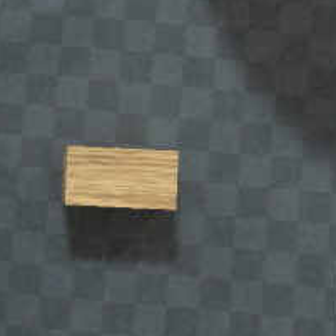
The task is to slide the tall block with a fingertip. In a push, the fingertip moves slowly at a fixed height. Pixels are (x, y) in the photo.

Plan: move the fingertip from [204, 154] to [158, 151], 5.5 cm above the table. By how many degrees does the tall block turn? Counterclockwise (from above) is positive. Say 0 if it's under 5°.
16
